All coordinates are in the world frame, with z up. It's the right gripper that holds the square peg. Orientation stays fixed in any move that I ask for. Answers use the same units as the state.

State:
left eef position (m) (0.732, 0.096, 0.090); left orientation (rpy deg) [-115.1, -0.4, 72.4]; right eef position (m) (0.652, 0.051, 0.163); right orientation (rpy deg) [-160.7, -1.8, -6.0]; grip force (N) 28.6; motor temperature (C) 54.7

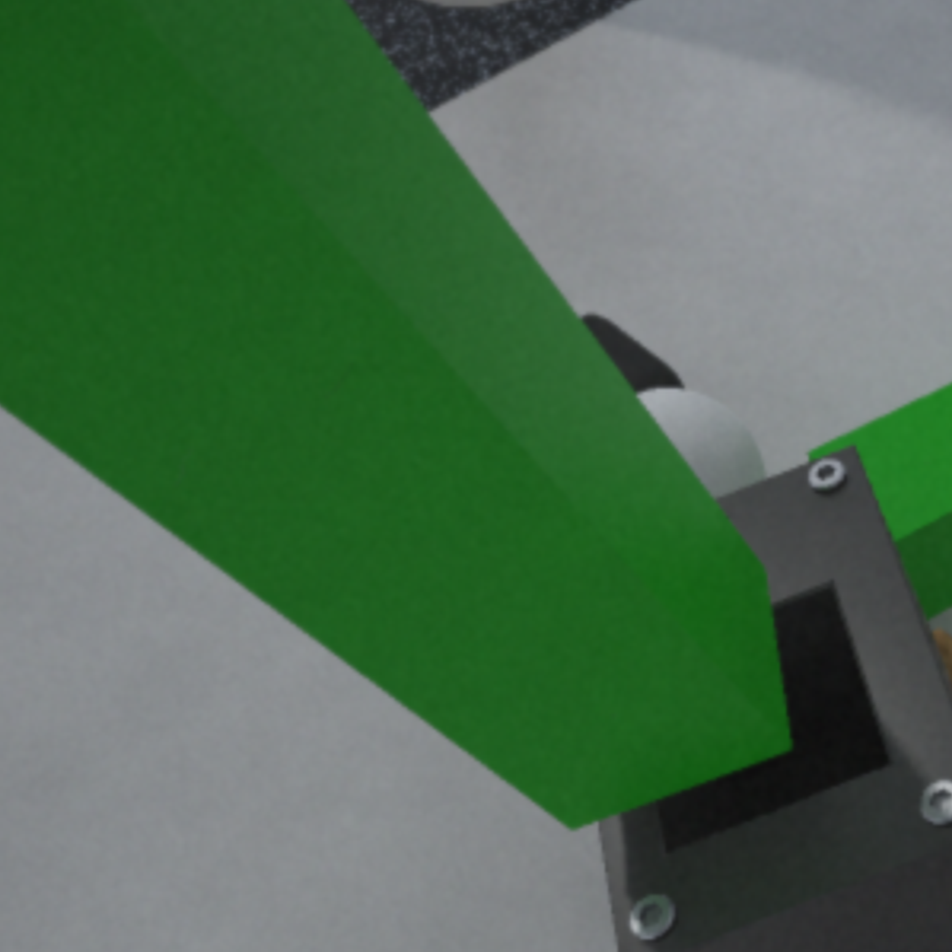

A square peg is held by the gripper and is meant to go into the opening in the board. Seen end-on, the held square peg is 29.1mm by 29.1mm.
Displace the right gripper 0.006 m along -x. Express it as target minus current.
(-0.006, 0.000, 0.000)
